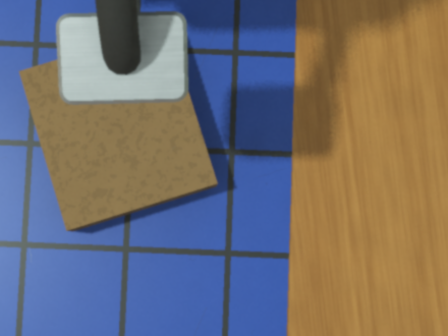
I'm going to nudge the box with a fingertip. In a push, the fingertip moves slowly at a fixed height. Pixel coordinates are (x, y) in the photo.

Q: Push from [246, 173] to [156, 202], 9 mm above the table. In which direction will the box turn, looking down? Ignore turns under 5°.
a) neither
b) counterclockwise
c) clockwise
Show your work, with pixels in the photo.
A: In the photo, it goes mostly left.
The center of mass is at [119, 130].
The push's line passes below the center of mass.
Pushing left, below the center of mass, turns it clockwise.
Answer: c
